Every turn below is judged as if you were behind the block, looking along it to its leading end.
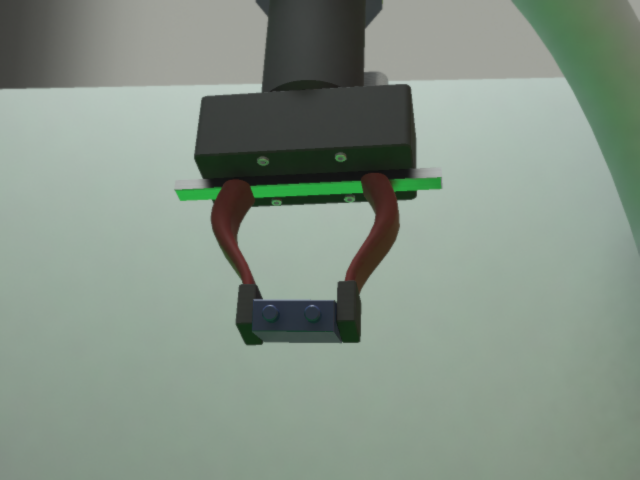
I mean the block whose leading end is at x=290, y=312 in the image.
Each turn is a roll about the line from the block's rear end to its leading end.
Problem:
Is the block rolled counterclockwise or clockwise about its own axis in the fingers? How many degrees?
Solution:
2 degrees counterclockwise
